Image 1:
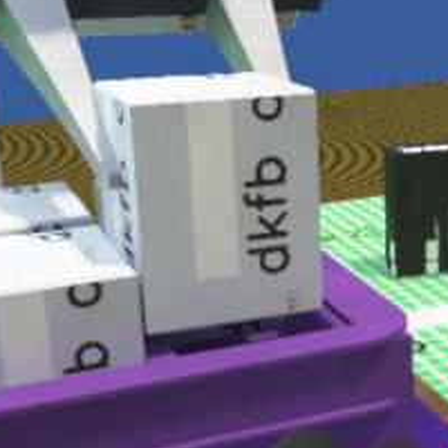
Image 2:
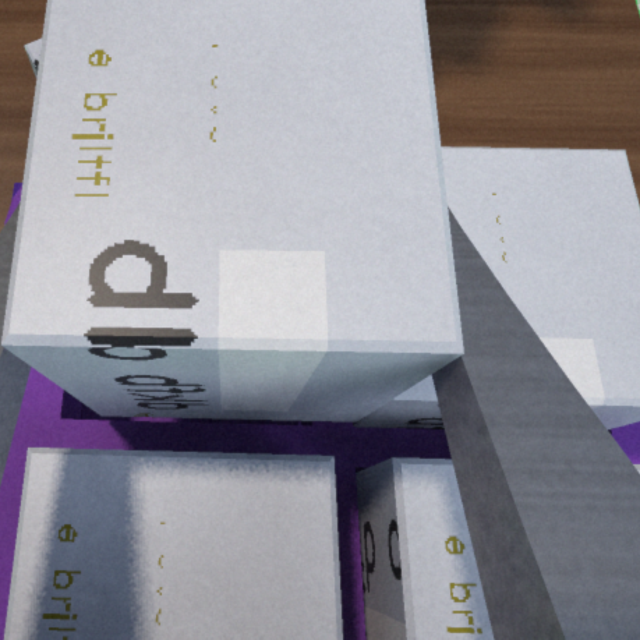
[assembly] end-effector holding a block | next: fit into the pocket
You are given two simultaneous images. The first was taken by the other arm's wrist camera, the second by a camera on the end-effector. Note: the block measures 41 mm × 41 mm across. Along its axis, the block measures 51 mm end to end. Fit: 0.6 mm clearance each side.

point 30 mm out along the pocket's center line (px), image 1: (233, 191)
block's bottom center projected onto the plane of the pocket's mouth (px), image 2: (228, 306)
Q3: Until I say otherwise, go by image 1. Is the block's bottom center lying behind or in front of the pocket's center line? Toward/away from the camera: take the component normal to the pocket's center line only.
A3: in front
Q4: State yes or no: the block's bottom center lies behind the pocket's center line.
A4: no
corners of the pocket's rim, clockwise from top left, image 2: (84, 195), (305, 200), (314, 425), (60, 419)
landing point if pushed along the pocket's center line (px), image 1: (213, 315)
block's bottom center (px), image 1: (212, 300)
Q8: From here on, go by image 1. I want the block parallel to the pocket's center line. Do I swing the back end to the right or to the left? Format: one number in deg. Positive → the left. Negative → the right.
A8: 1
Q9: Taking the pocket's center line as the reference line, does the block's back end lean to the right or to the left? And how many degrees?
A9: 1° right
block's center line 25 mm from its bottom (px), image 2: (230, 244)
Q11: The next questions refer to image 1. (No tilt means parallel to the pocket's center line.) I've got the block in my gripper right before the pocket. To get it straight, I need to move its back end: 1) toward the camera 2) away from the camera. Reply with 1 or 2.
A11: 1
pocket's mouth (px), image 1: (241, 311)
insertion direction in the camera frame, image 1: [0.02, 0.95, 0.32]
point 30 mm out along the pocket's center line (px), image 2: (185, 228)
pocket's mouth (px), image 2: (191, 302)
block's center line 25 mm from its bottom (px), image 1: (206, 198)
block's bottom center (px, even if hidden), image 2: (229, 298)
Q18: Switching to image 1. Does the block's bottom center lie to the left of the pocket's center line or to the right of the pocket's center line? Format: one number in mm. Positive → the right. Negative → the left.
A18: -6.6
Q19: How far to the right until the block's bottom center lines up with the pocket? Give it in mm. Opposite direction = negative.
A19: 6.6
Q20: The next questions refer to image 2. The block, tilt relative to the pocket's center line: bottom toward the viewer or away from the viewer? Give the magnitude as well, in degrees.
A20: 2° away
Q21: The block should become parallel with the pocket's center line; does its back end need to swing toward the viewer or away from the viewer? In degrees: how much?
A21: 2° away
